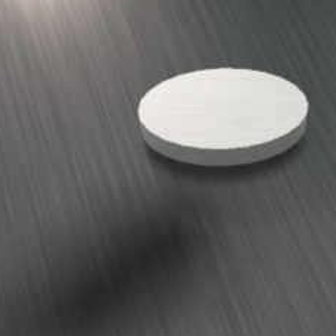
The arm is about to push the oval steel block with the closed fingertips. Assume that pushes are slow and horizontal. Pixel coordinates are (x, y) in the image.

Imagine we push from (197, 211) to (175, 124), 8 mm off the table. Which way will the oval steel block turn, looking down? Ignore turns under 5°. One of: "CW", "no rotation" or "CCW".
CW

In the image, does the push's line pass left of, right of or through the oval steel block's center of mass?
Left of it

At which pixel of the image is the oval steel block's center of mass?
(223, 116)

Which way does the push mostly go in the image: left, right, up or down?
up
